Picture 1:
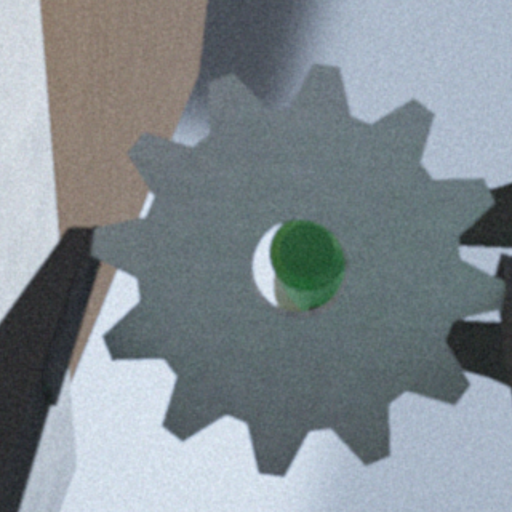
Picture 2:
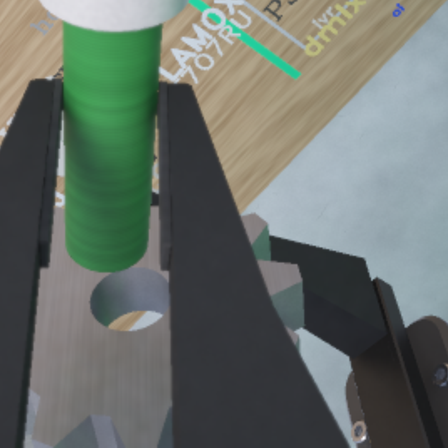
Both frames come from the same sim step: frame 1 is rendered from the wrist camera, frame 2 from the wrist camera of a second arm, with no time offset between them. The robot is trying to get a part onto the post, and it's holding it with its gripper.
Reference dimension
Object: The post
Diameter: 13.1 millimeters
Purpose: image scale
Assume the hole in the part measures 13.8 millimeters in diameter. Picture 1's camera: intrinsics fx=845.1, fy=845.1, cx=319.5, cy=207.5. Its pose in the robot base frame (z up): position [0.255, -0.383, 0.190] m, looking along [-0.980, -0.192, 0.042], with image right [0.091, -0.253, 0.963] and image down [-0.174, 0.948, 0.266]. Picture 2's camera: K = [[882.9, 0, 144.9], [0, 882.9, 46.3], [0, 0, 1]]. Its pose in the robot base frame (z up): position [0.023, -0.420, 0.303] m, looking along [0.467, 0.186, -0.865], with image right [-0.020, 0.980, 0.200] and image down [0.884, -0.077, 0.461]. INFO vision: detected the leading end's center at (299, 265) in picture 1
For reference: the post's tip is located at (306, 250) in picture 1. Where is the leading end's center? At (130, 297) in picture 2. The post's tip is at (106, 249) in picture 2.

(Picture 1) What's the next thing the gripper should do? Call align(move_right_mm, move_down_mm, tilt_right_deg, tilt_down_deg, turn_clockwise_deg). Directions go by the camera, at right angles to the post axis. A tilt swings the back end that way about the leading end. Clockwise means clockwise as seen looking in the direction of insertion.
align(0.5, -4.2, -3, -10, 0)
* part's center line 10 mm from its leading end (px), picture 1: (299, 268)
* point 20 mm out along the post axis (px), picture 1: (300, 228)
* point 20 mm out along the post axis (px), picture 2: (104, 329)
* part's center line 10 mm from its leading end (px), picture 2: (138, 338)
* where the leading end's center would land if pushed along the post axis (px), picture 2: (133, 248)
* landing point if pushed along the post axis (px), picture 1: (303, 275)
